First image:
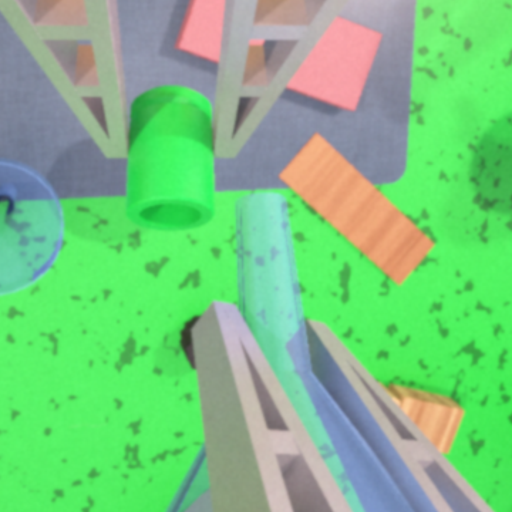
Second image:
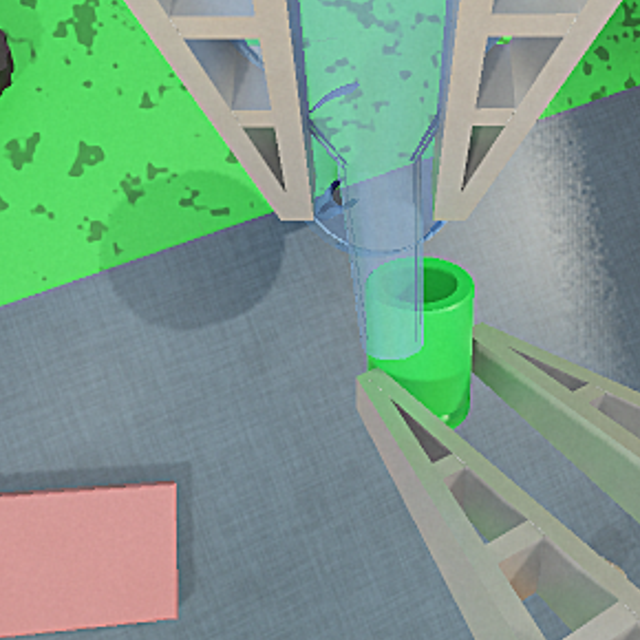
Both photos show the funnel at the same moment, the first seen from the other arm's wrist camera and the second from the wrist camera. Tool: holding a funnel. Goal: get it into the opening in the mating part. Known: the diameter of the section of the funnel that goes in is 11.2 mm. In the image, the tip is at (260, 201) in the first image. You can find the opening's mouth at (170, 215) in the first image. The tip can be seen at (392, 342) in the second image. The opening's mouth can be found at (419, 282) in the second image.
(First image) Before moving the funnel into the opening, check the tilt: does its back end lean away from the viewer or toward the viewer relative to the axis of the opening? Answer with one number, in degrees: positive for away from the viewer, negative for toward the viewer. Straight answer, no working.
3.2
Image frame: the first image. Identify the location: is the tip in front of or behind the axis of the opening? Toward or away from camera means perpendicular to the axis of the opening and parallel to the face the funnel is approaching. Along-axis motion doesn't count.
In front
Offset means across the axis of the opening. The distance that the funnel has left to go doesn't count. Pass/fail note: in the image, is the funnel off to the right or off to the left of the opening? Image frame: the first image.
Off to the right
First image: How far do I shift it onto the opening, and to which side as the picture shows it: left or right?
17.2 mm to the left
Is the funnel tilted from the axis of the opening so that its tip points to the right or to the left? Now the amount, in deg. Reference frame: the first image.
Left, 1.3°
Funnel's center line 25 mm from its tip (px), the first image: (273, 346)
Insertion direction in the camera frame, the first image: [0.00, -0.89, 0.46]
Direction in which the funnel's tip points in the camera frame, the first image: [-0.02, -0.91, 0.41]
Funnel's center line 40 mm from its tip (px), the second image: (373, 75)
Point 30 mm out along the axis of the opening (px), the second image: (420, 113)
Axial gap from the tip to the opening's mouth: 0.31 cm
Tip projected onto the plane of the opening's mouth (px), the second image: (392, 359)
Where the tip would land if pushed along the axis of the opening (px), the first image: (259, 185)
